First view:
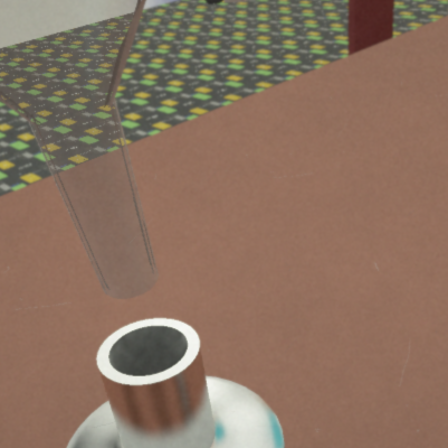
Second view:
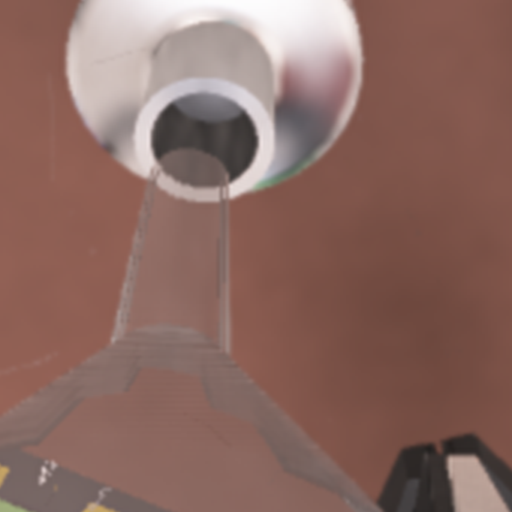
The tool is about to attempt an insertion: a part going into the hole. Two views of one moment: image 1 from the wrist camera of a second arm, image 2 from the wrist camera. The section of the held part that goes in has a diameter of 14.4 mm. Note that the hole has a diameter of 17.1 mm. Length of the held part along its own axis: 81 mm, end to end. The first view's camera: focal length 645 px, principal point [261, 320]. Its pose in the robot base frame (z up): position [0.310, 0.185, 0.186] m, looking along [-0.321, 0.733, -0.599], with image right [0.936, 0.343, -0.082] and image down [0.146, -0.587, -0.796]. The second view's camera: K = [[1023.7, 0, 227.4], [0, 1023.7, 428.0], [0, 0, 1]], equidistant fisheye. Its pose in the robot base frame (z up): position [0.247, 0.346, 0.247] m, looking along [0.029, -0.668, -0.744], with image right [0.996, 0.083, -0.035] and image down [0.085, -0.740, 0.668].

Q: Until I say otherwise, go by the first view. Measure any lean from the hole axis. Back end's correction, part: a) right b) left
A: a
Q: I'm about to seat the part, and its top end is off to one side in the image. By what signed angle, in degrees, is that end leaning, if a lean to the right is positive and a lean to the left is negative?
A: -4°
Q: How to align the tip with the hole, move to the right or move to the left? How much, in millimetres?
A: 0.2 mm right
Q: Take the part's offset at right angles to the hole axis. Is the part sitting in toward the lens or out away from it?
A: out
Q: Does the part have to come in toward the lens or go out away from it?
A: in
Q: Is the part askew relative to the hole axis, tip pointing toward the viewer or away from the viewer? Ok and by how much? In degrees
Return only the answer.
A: 6° away
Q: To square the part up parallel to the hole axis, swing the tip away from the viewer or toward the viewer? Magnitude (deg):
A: 6° toward
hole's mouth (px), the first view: [148, 349]
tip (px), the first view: [130, 279]
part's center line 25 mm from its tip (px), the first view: [93, 171]
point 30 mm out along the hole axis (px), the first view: [118, 225]
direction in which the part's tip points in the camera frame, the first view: [0.12, 0.71, 0.69]
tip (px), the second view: [188, 182]
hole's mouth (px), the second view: [204, 141]
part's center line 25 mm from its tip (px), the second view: [175, 299]
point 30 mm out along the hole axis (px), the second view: [192, 239]
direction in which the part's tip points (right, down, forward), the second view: [0.04, -0.76, 0.65]
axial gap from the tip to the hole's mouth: 16.7 mm
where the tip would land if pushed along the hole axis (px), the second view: [196, 132]
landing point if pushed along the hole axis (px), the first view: [146, 344]
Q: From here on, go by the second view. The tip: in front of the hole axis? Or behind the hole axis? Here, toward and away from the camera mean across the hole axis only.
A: in front
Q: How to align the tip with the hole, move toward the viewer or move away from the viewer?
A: away
